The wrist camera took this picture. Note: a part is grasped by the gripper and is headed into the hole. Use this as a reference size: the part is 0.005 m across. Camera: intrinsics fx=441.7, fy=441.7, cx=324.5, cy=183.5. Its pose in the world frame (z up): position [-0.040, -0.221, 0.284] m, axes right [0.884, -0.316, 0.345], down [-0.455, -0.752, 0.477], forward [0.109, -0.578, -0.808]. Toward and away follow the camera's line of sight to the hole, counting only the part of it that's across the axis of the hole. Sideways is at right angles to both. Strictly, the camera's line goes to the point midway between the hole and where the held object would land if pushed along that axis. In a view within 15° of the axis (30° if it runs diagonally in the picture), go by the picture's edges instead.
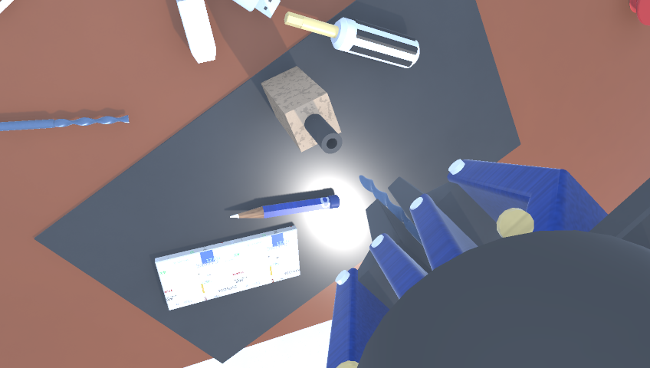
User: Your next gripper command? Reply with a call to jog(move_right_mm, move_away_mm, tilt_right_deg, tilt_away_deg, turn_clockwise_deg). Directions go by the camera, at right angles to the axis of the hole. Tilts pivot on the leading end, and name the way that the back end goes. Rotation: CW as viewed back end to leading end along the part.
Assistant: jog(0.0, -0.1, -3, -1, 0)
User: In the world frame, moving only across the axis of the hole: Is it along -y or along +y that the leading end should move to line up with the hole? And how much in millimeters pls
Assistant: 0 mm
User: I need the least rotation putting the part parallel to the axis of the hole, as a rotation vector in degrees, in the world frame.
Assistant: [0, -3, 0]
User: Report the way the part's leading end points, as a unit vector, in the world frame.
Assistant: [-0.05, 0.00, -1.00]
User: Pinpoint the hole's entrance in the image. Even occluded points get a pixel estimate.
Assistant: [332, 143]
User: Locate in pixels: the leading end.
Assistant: [362, 178]
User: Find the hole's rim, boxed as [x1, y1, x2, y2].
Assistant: [326, 138, 337, 148]
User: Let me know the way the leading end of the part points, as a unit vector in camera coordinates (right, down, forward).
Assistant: [-0.39, -0.45, 0.80]
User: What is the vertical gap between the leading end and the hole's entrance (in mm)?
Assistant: 39
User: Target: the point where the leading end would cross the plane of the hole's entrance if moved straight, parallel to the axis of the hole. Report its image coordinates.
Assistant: [332, 143]
